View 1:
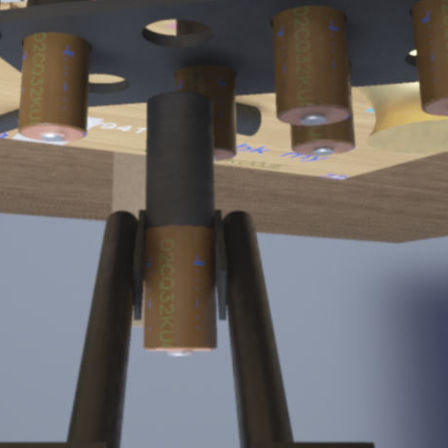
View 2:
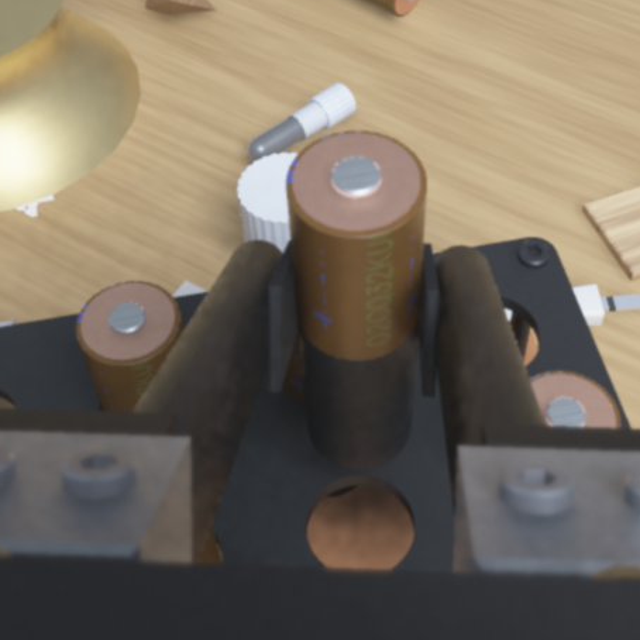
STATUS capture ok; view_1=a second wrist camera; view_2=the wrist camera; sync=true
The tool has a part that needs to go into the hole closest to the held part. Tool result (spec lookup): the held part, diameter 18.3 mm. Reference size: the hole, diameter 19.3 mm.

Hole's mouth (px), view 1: (177, 34)
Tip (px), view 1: (179, 101)
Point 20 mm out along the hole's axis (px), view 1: (177, 105)
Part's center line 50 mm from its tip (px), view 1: (180, 287)
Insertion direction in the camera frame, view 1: [0.00, -0.95, 0.30]
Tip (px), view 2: (359, 422)
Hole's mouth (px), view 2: (360, 524)
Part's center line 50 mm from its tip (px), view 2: (357, 250)
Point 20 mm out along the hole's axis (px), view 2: (360, 471)
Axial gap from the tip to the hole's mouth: 15.1 mm
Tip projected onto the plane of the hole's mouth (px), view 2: (359, 463)
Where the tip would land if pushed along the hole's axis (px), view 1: (179, 50)

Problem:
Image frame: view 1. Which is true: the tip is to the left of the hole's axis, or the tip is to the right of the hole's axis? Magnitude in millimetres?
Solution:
Right, 0.6 mm

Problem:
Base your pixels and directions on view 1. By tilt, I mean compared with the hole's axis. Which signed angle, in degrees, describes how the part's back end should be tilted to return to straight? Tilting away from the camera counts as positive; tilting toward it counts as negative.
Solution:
+1.8°

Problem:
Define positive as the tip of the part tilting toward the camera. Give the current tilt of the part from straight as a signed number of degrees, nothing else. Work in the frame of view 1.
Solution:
-1.8

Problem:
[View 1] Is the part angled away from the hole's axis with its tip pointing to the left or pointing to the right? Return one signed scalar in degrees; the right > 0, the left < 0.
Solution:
-0.1

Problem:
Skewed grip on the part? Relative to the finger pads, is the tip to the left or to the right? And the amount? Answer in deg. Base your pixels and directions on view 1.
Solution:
Left, 0.1°

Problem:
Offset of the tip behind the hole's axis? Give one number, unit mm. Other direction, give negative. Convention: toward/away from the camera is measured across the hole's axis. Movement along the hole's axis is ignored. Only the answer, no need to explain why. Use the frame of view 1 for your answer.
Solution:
12.0
